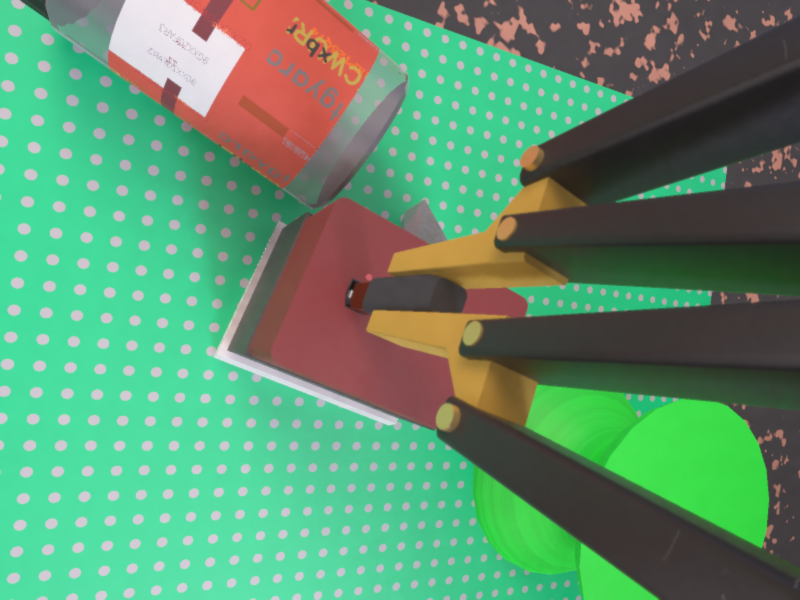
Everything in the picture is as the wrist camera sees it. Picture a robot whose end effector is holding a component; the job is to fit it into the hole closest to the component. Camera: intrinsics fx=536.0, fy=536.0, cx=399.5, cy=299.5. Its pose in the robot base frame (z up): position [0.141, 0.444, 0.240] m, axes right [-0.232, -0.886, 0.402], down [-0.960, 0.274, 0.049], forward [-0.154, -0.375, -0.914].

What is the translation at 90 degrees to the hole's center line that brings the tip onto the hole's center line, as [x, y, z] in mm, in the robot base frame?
[0.6, -0.5, -0.1]
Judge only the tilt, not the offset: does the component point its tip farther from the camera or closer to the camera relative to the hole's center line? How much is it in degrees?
Closer, 4°
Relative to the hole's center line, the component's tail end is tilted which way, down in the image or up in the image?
Down
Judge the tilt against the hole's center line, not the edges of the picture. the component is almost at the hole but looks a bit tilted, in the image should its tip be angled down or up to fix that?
its tip should be angled down.
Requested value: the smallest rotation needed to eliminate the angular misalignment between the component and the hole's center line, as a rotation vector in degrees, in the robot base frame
[-3, 4, 1]
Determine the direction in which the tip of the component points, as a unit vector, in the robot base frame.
[-0.01, 0.13, -0.99]
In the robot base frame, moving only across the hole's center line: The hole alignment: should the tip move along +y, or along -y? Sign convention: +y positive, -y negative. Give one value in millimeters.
-0.5
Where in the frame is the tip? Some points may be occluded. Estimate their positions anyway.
(362, 299)
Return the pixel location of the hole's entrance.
(360, 297)
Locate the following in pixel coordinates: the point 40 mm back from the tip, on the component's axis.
(440, 299)
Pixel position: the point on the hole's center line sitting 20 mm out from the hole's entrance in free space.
(388, 294)
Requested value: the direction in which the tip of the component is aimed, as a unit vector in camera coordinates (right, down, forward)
[-0.51, 0.00, 0.86]
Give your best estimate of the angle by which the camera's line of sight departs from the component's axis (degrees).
27°
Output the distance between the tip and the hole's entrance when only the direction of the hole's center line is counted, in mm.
2.4 mm
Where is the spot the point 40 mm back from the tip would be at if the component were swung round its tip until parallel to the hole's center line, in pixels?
(428, 292)
